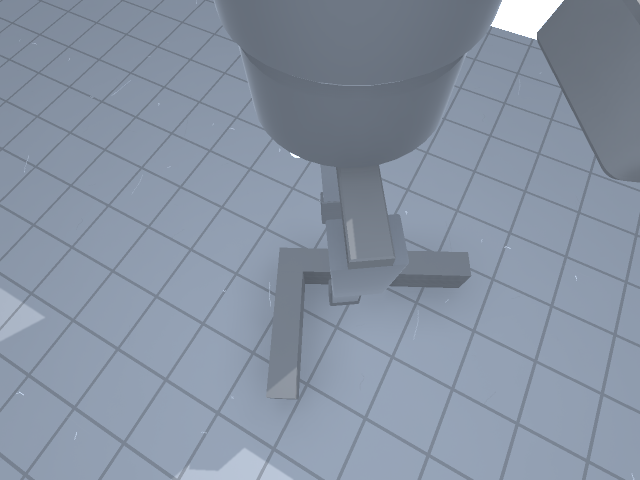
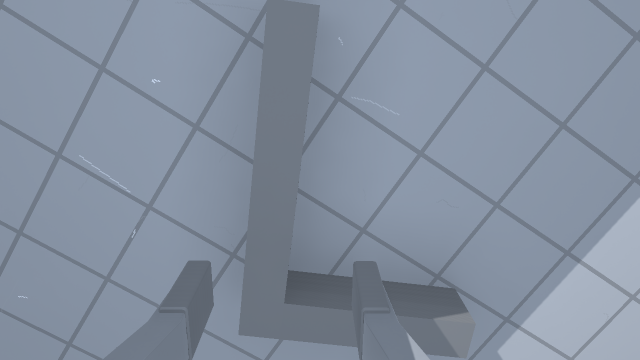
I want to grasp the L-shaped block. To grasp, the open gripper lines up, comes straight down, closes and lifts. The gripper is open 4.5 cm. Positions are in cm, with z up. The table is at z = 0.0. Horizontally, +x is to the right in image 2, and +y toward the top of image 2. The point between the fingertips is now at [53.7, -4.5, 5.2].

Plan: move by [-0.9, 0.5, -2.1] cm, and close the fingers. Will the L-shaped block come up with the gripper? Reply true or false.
false
